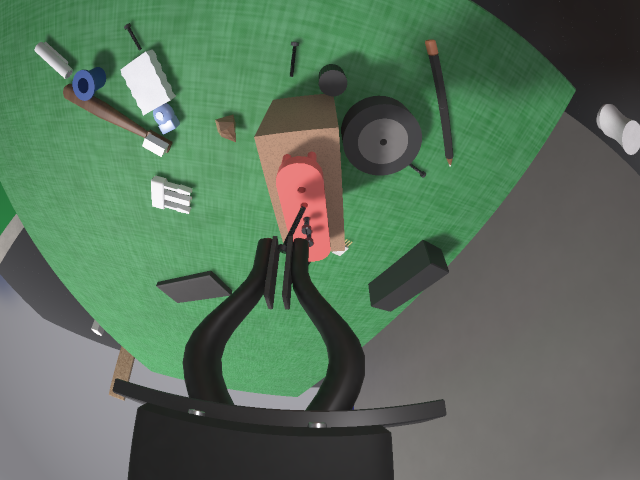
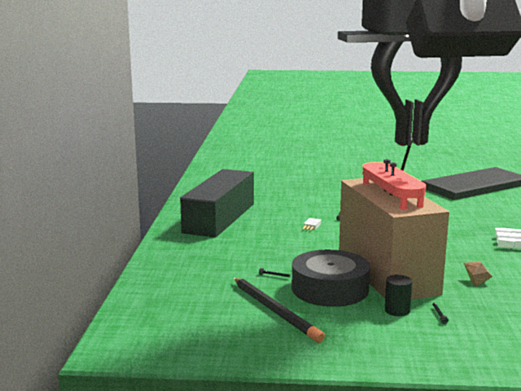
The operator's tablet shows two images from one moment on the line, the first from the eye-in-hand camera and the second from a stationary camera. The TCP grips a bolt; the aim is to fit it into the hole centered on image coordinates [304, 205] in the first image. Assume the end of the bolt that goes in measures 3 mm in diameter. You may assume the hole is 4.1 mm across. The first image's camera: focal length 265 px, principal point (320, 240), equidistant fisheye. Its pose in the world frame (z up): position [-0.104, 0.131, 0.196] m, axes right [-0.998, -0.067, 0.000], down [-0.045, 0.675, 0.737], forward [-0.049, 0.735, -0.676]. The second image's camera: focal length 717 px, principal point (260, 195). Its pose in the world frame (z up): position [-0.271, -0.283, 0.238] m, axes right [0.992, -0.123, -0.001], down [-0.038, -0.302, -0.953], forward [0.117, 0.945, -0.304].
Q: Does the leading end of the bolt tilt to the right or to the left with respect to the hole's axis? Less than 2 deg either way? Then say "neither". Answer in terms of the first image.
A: Right
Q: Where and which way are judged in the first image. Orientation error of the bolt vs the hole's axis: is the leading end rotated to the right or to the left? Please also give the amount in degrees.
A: 20.2 deg right
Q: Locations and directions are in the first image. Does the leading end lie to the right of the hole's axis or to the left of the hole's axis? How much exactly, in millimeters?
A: 0 mm
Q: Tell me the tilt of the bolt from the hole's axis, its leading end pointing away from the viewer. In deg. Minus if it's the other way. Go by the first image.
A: -22.7
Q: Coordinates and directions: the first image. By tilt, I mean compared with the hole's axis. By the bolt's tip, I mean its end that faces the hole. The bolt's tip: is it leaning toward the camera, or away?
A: toward
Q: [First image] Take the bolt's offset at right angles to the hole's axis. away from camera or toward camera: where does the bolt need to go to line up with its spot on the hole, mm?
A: away from camera, 6 mm
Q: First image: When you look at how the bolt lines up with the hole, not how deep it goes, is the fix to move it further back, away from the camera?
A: Yes
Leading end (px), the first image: (303, 207)
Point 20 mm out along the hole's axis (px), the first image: (302, 231)
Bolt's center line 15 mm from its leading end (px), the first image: (291, 232)
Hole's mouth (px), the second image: (398, 178)
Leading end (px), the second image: (401, 170)
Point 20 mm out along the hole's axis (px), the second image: (400, 153)
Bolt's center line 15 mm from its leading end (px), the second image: (407, 151)
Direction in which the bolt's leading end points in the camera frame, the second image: [-0.31, 0.95, -0.11]
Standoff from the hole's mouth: 8 mm
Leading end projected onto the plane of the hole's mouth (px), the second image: (401, 180)
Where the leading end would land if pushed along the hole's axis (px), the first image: (304, 197)
